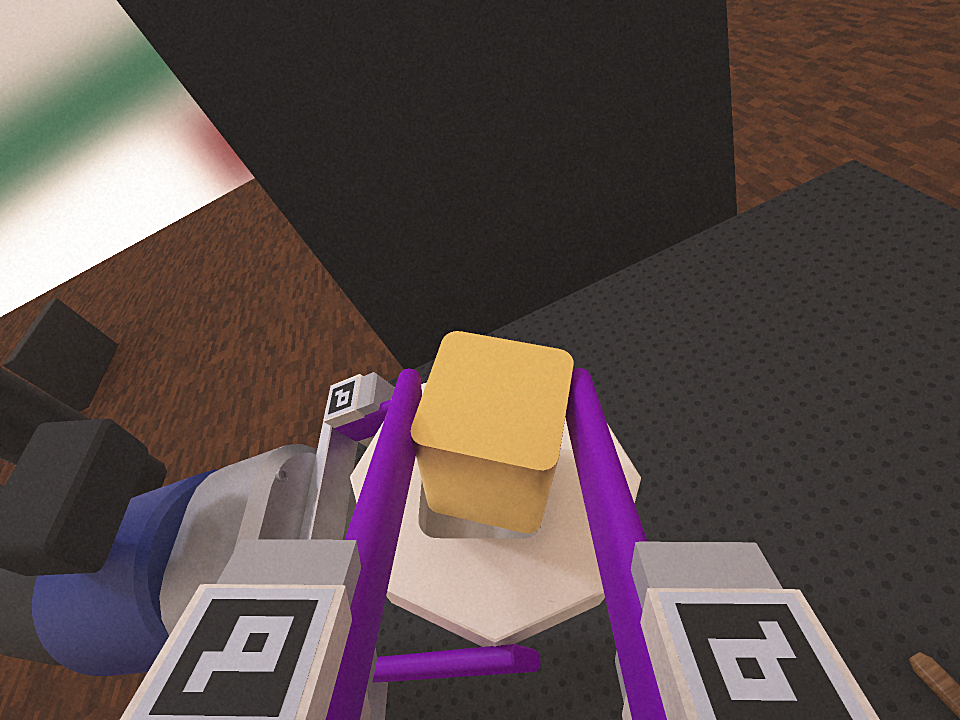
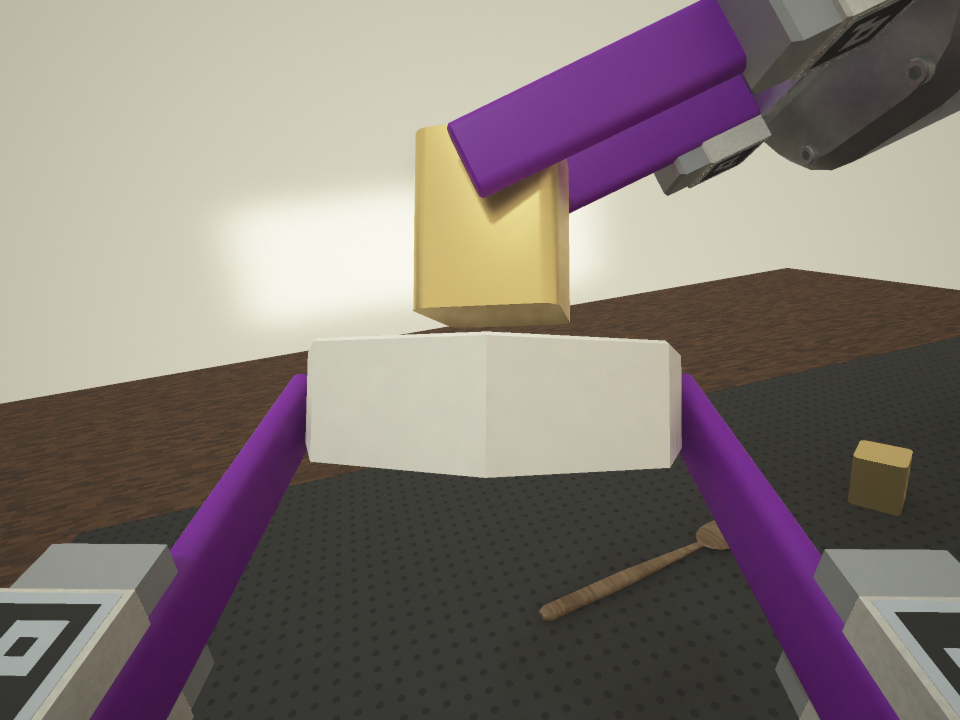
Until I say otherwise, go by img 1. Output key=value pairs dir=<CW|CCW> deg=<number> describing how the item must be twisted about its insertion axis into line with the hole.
dir=CCW deg=13
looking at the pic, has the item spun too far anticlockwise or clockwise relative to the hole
clockwise
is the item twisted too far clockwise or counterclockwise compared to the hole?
clockwise
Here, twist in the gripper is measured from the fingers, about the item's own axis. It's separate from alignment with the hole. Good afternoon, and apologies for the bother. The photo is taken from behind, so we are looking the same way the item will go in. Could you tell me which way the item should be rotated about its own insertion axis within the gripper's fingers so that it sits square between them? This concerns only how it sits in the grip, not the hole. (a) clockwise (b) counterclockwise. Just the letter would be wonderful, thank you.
b
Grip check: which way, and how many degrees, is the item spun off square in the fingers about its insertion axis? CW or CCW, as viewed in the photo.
CW 13°
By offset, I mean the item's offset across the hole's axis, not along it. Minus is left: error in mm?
4 mm
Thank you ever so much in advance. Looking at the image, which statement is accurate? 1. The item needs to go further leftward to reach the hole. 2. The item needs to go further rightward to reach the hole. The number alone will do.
1
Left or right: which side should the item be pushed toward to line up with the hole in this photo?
left
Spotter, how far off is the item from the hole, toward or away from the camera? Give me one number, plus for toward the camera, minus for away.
+1 mm
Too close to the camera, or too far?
Too close.
